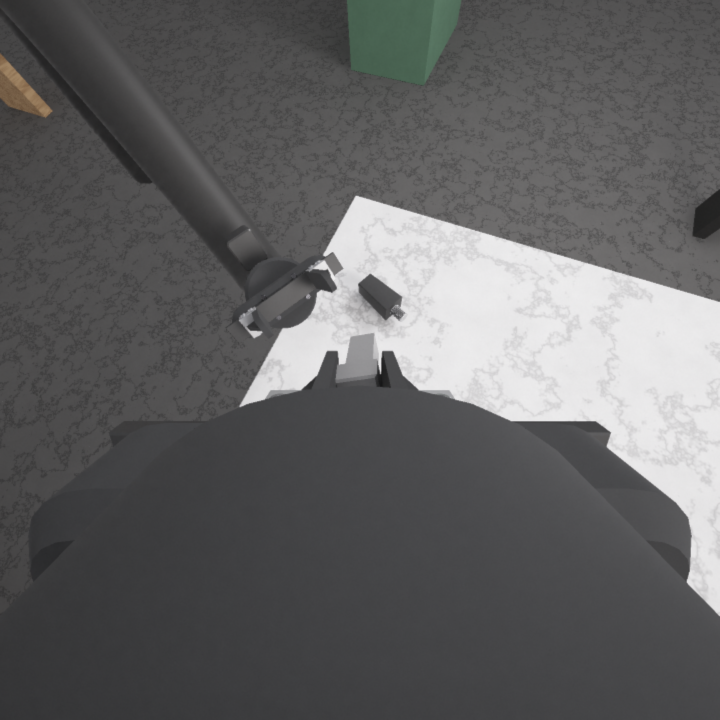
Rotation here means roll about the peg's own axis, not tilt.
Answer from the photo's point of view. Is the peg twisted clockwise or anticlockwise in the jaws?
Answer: Anticlockwise

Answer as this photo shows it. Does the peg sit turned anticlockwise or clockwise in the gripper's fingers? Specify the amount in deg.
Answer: 13 degrees anticlockwise

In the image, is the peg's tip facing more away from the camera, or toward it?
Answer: Away

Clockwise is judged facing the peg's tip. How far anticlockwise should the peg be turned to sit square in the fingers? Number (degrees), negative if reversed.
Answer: 13

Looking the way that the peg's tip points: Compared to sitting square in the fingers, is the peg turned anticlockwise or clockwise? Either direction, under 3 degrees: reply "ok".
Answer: Anticlockwise
